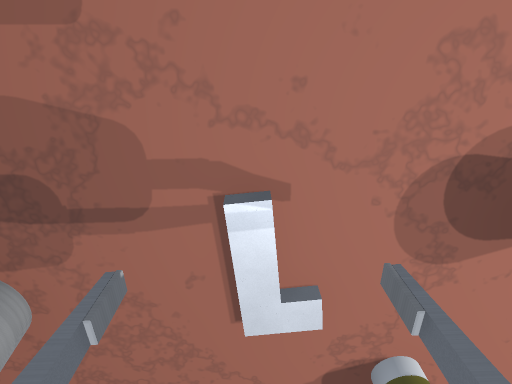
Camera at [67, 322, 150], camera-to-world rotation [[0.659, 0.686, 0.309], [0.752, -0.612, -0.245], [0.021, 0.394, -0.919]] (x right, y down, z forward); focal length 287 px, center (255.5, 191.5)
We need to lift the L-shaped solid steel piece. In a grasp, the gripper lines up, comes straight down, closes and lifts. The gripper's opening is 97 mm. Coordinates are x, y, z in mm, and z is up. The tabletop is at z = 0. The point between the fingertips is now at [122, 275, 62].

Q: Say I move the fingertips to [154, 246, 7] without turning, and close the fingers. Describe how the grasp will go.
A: It's held firmly, and lifts cleanly.

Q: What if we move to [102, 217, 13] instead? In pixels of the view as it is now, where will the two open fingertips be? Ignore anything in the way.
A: [64, 255] and [237, 250]

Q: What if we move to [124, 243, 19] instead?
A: [120, 261] and [299, 256]
